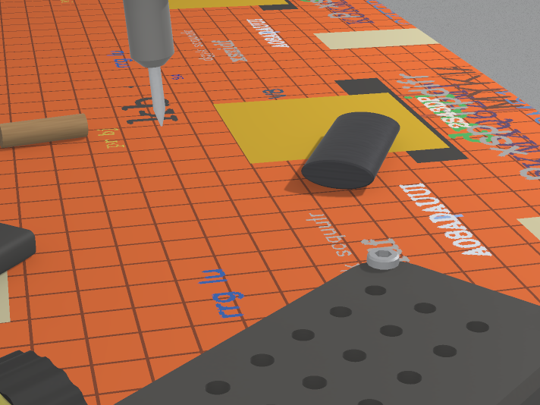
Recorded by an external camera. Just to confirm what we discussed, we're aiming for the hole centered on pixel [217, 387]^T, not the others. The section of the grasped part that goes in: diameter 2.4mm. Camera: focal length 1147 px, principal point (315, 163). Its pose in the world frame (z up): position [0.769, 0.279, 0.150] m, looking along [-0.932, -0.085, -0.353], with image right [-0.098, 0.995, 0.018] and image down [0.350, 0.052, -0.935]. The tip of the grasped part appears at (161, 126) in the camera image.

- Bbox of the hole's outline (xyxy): [204, 380, 230, 394]
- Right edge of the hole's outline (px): (230, 387)
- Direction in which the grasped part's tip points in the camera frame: [0.07, 0.92, 0.38]
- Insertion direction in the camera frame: [-0.02, 0.94, 0.35]
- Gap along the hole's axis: 33 mm
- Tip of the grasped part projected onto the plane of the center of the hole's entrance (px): (166, 276)
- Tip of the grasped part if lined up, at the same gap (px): (215, 212)

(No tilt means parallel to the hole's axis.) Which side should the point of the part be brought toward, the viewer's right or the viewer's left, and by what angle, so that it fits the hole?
The viewer's left, 5°

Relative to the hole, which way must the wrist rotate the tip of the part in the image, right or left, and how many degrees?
Left, 5 degrees

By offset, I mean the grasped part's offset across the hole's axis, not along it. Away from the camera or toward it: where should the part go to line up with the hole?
Toward it

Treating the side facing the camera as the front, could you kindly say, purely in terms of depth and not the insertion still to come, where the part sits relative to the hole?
Behind it

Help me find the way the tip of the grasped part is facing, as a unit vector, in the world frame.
[-0.04, 0.08, -1.00]

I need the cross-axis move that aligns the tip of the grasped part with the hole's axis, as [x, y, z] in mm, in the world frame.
[40.9, 18.1, 0.0]

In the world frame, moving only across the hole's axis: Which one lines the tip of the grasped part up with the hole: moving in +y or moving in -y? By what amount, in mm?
+y, 18 mm

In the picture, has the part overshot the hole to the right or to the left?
It has overshot to the left.

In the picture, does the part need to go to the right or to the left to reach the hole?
It needs to go to the right.

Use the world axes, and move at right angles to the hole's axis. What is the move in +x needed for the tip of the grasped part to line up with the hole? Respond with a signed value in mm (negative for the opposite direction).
41
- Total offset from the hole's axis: 45 mm
